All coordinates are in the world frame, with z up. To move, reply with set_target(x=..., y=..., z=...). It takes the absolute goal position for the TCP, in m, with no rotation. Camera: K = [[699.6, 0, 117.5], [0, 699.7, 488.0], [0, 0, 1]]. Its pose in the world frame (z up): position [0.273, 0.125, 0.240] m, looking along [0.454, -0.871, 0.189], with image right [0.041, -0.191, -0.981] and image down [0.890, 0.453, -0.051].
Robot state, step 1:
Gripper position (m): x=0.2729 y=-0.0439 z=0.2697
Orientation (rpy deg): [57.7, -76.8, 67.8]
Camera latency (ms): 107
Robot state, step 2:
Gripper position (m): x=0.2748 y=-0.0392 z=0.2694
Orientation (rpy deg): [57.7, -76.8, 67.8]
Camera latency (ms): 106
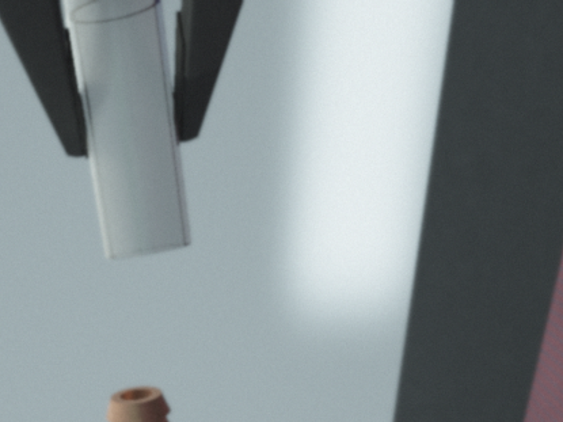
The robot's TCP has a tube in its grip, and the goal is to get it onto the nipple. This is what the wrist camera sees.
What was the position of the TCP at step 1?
x=0.2729 y=-0.0439 z=0.2697
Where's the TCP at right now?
x=0.2748 y=-0.0392 z=0.2694
